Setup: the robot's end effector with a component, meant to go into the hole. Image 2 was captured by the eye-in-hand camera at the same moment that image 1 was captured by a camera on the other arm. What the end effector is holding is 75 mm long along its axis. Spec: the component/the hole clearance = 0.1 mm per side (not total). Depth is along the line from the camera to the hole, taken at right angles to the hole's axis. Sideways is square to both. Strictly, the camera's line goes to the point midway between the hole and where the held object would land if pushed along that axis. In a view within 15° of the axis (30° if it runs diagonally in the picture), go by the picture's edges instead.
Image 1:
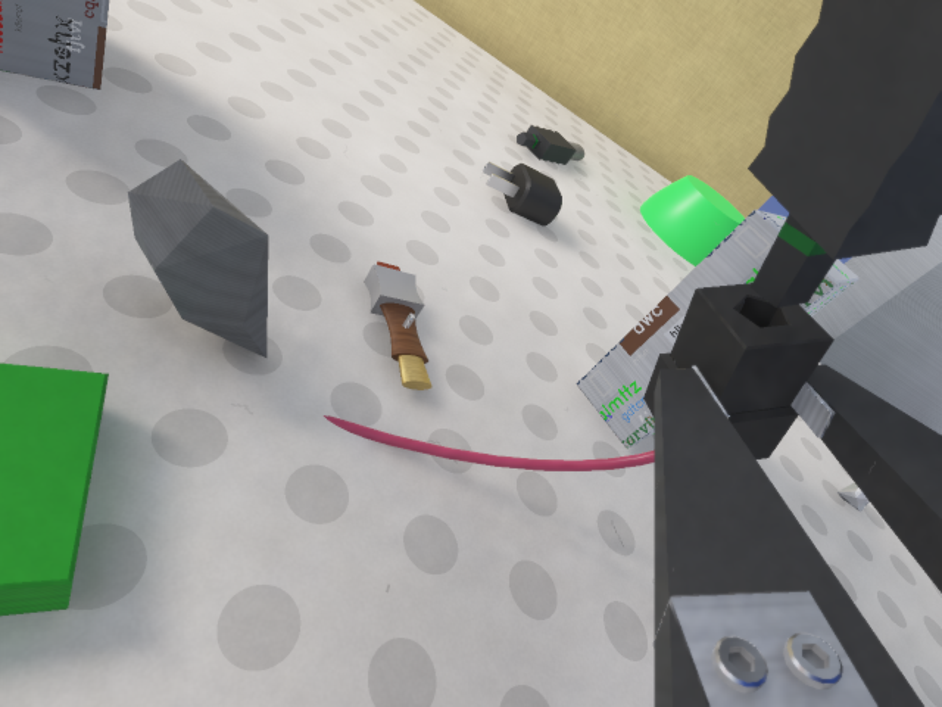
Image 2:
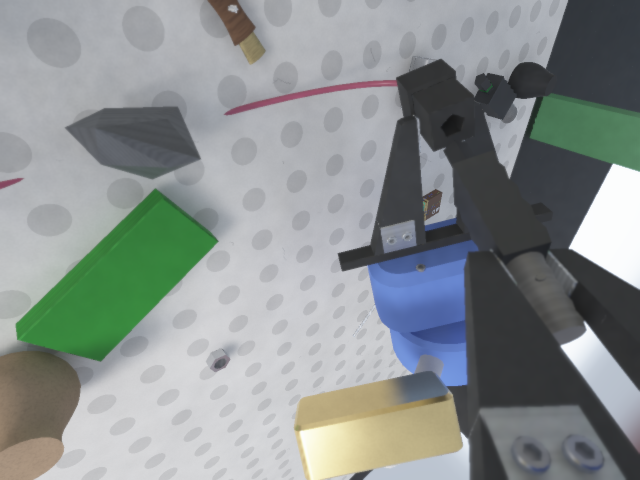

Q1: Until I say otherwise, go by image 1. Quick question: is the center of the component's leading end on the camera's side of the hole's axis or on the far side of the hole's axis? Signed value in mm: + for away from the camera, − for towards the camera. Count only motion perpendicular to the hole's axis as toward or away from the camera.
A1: -5

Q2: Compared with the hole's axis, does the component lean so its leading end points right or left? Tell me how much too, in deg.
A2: 2° left

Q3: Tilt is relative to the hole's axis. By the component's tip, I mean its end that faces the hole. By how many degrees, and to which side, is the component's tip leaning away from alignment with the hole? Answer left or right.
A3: 2 degrees, left

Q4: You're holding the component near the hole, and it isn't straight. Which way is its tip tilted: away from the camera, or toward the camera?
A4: away

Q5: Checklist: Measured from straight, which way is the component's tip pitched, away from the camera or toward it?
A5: The tip is pitched 7° away from the camera.

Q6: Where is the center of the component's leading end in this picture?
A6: [778, 290]

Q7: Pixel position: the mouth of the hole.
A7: [762, 311]

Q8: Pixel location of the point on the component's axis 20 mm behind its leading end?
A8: [840, 185]

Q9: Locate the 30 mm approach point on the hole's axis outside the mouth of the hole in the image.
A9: [844, 151]

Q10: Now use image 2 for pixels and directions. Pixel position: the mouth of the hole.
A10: [453, 125]

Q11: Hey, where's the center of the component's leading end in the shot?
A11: [454, 149]

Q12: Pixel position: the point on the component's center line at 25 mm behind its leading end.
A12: [481, 195]

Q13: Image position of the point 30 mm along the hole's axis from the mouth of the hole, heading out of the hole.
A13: [491, 168]

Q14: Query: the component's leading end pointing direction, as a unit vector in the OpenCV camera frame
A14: [-0.14, -0.78, 0.61]

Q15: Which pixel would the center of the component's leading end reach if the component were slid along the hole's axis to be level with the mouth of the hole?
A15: [445, 138]

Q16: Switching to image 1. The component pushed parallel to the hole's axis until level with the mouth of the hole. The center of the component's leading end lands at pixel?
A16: [759, 328]
